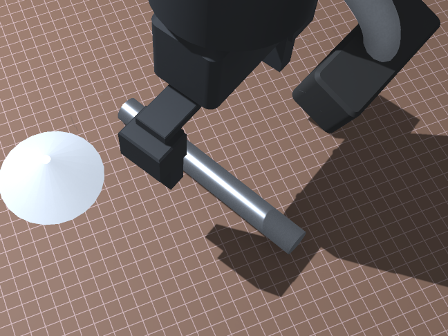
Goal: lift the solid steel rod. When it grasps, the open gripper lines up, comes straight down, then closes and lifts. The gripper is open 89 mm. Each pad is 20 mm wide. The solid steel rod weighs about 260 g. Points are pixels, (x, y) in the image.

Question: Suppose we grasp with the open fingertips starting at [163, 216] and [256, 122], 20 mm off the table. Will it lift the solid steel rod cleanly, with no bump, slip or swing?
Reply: No
